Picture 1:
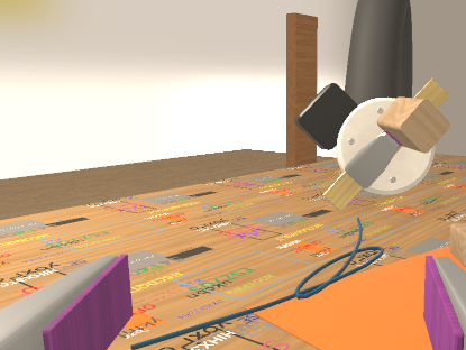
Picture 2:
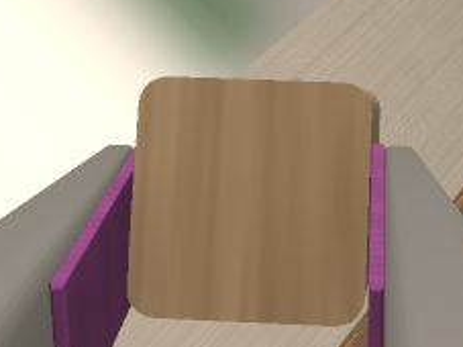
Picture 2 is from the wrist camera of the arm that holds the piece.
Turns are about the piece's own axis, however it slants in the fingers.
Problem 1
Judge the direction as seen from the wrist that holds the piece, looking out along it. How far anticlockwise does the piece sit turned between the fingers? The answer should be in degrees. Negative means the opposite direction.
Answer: -2
